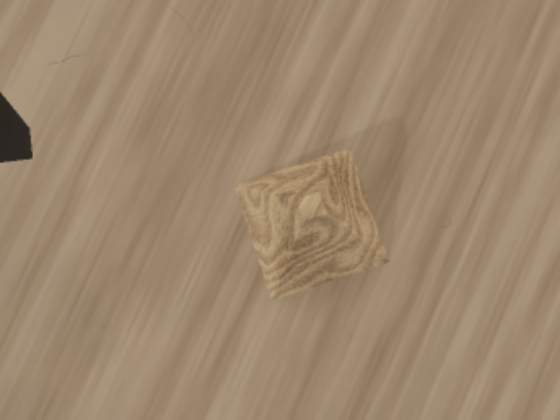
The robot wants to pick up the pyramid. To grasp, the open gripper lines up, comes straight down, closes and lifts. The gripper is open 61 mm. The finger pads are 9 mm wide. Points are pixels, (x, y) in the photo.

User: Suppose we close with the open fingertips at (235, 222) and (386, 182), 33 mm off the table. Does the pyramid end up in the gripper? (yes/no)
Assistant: no
